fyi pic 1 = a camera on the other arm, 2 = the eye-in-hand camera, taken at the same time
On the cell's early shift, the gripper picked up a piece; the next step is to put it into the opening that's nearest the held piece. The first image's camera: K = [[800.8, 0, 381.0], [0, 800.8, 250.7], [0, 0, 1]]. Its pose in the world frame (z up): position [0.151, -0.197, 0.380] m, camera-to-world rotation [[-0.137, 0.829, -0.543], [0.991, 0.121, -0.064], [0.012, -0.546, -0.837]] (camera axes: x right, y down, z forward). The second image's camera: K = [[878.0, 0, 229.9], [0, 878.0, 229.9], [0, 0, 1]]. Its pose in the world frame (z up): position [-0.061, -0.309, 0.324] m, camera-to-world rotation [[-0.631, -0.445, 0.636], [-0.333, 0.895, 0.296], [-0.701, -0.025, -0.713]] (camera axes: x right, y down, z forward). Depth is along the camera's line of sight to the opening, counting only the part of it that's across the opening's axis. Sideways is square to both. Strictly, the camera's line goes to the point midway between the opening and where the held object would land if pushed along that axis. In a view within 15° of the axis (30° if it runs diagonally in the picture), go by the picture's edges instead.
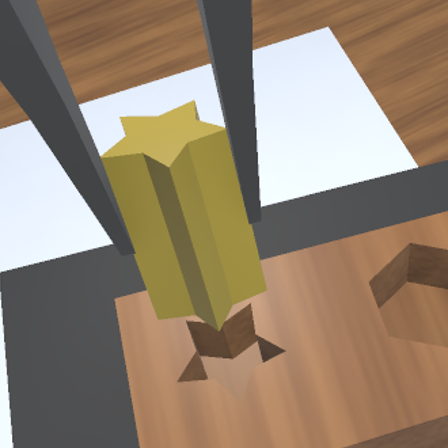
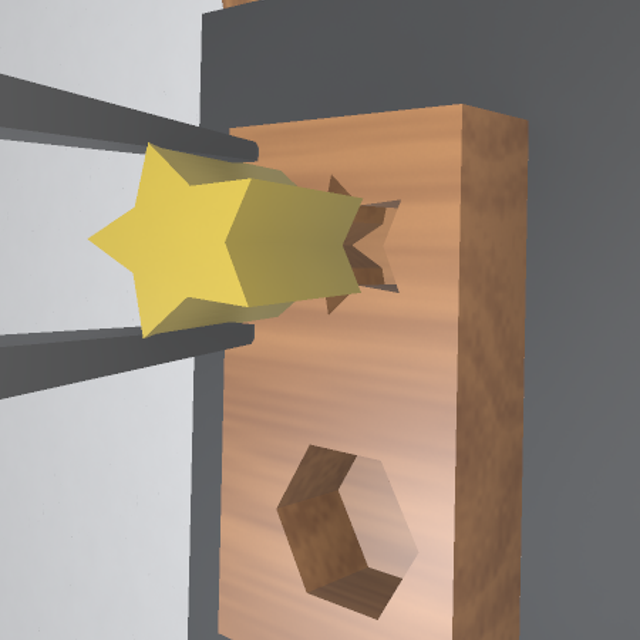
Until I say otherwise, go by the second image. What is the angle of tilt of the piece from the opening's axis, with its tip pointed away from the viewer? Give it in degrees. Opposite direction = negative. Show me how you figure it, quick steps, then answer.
If it were straight, the piece would be seen about 40° from end-on
It's seen about 22° from end-on
Its rear end leans 40 - 22 = 18° toward the viewer, so its tip points away from the viewer
=> +18
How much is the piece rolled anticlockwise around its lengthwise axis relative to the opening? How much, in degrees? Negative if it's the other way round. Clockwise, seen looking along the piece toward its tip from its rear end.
0
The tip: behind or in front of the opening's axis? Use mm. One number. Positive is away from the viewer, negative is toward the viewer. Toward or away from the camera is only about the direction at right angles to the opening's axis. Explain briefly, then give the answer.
The second image: tip at [301, 244], opening at [348, 245]
The first image: tip at [210, 293], opening at [228, 350]
Let g be the gap along the axis, d the offset away from the second image's camera, and s the offset downward in the second image
s ≈ 0.0 mm
In the second image it looks 9.6 mm out along the axis: 0.6 g + 0.8 d = 9.6
In the first image it looks 16.8 mm out along the axis: 0.47 g - 0.88 d - 0.06 s = 16.8
Solving: g = 24.2 mm, d = -6.2 mm
=> -6.2
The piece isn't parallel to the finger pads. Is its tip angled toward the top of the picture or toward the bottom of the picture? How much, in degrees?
0 degrees
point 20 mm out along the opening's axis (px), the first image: [217, 319]
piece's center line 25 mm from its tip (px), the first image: [189, 223]
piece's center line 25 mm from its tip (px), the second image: [250, 242]
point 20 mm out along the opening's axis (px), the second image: [292, 243]
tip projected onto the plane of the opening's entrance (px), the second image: [370, 245]
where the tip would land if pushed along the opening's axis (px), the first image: [223, 333]
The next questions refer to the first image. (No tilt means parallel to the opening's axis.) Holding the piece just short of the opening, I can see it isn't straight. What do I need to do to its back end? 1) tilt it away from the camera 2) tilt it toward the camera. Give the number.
2
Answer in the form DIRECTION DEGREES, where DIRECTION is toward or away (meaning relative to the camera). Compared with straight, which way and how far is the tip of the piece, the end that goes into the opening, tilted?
toward 18
